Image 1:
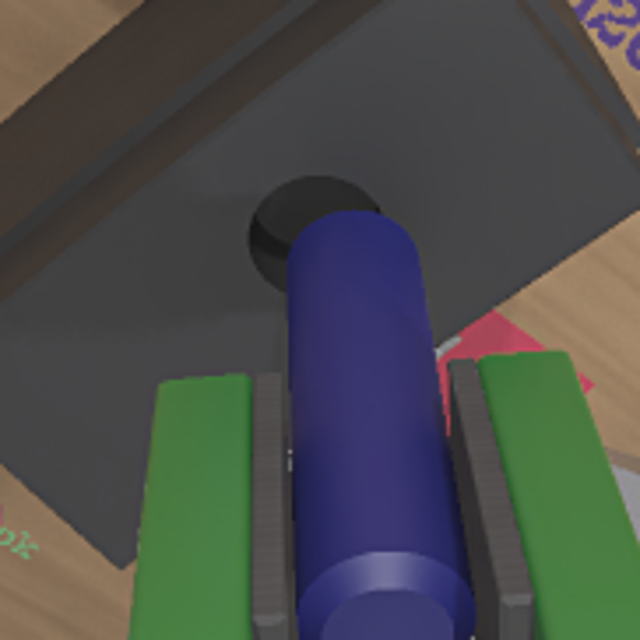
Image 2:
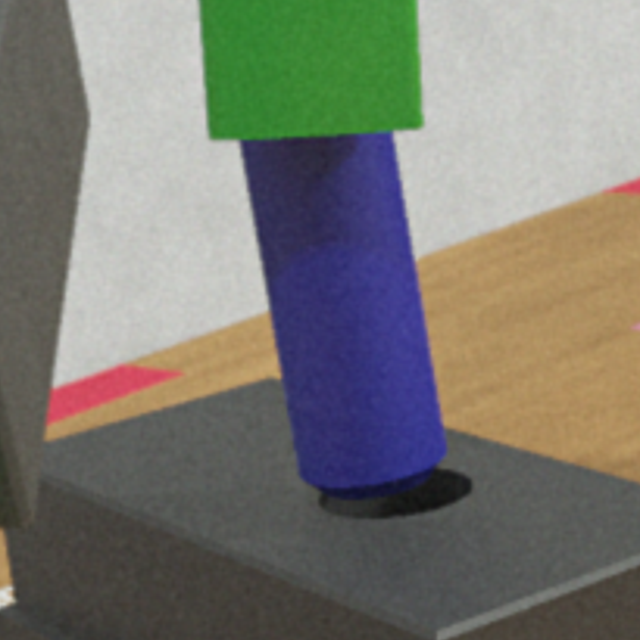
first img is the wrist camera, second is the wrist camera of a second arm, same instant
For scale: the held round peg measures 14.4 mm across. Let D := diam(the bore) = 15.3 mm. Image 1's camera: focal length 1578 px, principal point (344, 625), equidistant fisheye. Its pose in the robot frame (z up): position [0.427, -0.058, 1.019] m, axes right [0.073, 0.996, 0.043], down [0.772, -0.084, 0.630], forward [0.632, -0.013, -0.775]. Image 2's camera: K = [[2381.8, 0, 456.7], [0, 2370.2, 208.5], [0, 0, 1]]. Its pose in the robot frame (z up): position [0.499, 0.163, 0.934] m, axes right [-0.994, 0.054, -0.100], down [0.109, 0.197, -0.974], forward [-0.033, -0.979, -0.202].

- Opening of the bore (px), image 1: (317, 239)
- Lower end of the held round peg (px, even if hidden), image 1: (352, 260)
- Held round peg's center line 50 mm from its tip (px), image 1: (380, 554)
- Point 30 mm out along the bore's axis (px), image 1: (326, 374)
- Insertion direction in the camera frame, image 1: [-0.04, -0.63, 0.78]
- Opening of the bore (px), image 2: (395, 492)
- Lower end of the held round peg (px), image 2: (376, 480)
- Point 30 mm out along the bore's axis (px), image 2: (362, 194)
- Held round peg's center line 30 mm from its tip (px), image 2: (323, 179)
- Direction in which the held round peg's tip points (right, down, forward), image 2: [0.16, 0.97, 0.20]
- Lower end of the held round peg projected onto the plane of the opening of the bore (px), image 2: (379, 505)
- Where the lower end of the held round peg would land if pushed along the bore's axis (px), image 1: (351, 250)
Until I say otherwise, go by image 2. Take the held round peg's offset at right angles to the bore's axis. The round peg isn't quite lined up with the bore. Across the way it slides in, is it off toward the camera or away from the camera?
toward
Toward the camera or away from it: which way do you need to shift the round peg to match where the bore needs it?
Away
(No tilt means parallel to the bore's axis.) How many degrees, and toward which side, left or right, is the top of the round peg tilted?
3.3 degrees, left
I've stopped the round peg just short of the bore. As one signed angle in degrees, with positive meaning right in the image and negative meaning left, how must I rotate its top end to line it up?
3.3°
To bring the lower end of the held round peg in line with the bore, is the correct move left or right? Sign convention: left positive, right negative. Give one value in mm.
-1.7
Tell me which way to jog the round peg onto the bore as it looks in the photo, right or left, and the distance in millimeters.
Right, 1.7 millimeters
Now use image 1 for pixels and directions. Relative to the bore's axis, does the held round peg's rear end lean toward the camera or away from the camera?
Away
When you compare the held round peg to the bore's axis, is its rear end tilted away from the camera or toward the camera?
Away
